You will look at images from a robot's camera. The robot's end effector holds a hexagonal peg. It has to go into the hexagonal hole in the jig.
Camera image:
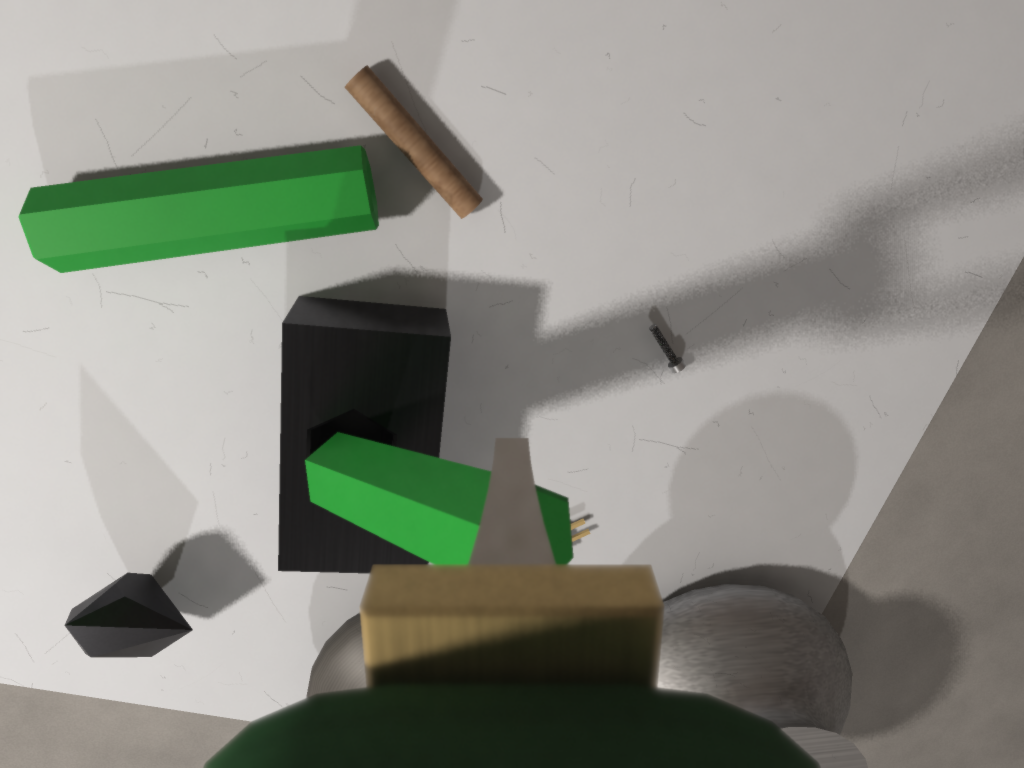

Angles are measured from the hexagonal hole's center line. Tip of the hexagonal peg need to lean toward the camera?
Yes

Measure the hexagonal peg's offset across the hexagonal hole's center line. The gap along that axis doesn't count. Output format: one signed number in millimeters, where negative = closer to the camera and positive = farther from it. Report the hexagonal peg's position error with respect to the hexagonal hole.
2.6

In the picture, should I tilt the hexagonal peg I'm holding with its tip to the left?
No

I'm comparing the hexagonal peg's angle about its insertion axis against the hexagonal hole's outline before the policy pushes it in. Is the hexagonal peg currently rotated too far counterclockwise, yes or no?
Yes.

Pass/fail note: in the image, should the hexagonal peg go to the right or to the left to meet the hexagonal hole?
To the right

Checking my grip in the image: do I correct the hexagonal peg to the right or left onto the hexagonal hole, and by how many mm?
Right, 1.9 mm
